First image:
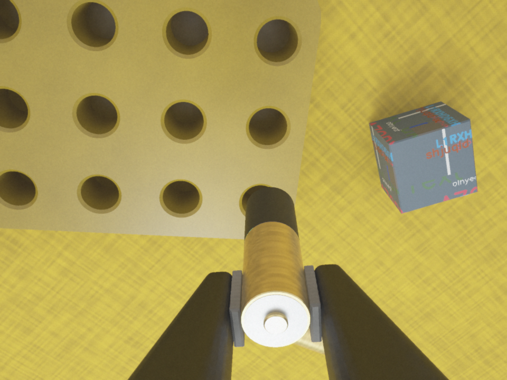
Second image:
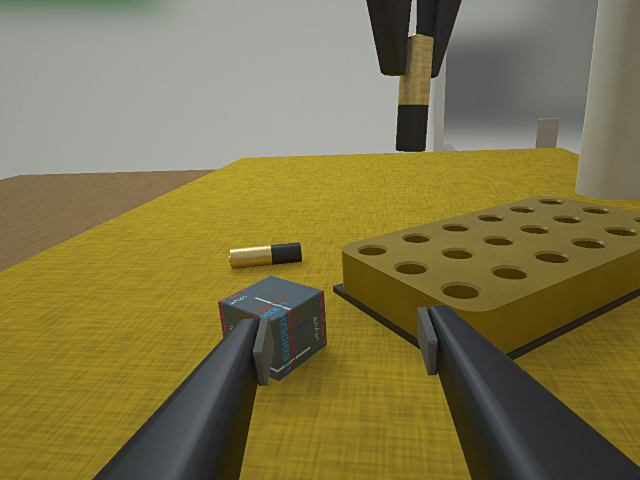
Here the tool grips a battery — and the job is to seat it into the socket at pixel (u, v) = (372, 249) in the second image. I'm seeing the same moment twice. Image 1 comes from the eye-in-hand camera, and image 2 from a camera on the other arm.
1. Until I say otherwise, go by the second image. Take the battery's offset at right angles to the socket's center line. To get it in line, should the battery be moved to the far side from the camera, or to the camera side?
To the far side from the camera, 17.7 mm.

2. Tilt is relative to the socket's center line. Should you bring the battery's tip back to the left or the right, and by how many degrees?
The right, 3°

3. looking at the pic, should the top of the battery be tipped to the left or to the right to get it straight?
left

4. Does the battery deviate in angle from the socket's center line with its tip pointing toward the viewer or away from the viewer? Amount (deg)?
toward, 3°

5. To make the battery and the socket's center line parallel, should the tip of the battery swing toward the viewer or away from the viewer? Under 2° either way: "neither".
away
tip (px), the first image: (270, 208)
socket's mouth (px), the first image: (260, 202)
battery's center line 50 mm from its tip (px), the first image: (275, 321)
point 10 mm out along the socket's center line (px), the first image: (262, 213)
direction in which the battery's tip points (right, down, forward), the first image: [0.01, -0.42, 0.91]
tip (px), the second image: (410, 150)
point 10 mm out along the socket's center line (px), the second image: (372, 233)
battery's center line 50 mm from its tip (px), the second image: (417, 38)
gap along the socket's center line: 57.5 mm
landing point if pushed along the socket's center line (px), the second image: (409, 261)
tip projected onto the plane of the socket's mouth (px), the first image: (255, 143)
